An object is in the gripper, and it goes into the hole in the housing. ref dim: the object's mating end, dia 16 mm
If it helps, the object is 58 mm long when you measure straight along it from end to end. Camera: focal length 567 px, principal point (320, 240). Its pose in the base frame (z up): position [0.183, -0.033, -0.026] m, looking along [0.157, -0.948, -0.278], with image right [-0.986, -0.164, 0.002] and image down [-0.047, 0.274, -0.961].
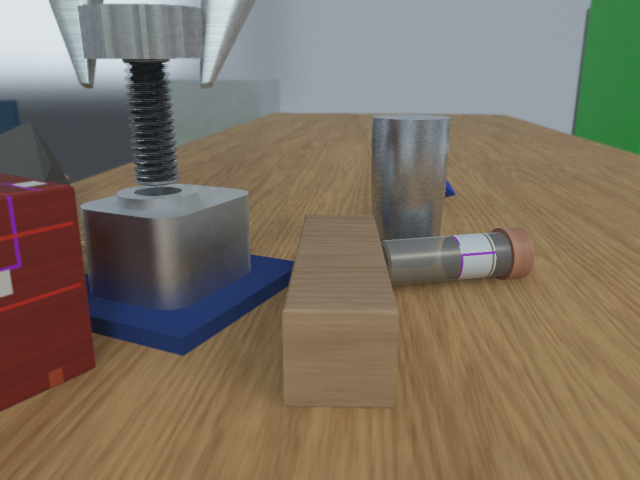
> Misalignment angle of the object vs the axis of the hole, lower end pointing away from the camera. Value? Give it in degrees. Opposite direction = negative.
+2.4
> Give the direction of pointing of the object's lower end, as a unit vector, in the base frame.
[0.00, -0.05, -1.00]
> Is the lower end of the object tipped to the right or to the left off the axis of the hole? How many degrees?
right, 0.9°
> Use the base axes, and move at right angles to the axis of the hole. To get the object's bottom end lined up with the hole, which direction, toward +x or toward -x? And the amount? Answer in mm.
0 mm
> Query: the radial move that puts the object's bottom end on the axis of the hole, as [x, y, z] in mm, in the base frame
[0.0, 0.2, 0.0]
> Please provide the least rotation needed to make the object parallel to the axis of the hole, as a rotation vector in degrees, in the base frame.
[3, 0, 0]
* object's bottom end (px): (157, 181)
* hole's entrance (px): (158, 191)
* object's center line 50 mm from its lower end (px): (143, 32)
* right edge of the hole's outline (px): (181, 190)
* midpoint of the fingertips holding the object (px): (146, 86)
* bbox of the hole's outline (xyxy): [134, 186, 182, 195]
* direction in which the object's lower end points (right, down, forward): [0.00, 0.95, 0.32]
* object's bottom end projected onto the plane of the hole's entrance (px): (158, 191)
